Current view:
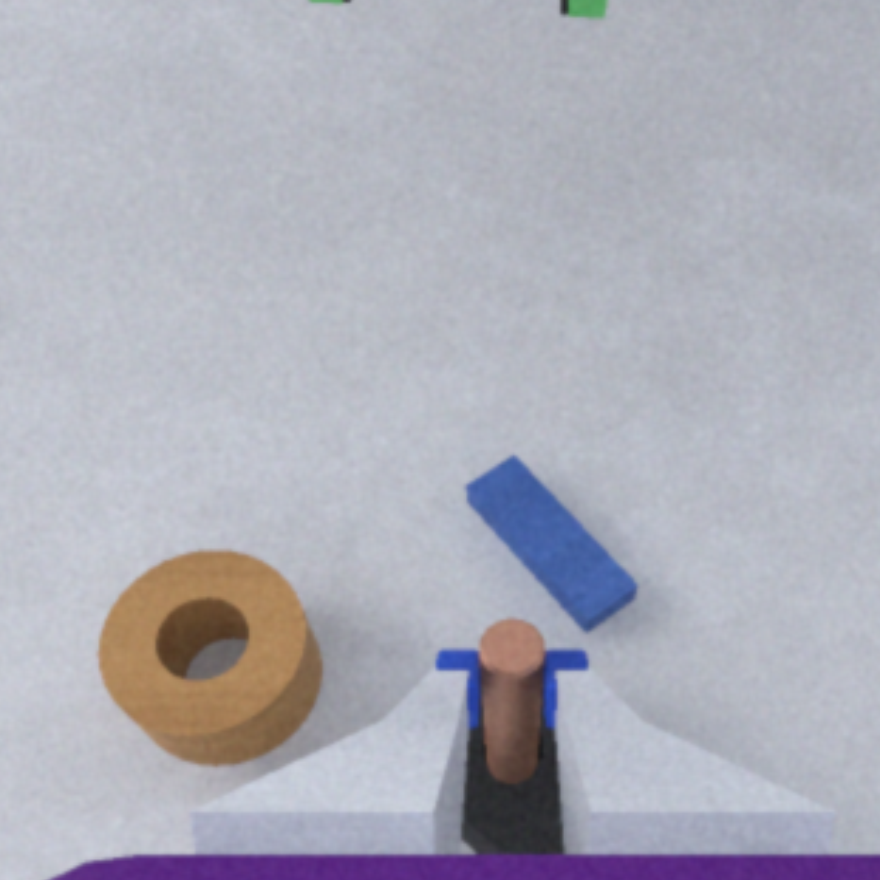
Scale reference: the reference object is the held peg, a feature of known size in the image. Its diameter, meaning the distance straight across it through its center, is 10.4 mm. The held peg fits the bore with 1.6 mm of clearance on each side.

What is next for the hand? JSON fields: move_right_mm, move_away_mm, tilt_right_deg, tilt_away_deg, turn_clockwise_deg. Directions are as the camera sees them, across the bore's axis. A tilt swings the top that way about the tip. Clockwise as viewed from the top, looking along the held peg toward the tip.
{"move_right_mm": 0.1, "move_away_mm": 5.0, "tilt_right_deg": 0, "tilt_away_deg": 0, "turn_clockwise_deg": 0}
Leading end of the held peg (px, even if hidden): (512, 760)
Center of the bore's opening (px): (512, 746)
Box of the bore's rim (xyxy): [481, 717, 544, 776]
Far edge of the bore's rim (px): (512, 717)
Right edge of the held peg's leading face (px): (533, 760)
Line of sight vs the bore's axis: 20°
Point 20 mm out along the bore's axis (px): (512, 712)
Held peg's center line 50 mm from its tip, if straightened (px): (512, 660)
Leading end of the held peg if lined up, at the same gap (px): (512, 738)
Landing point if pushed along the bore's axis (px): (512, 768)
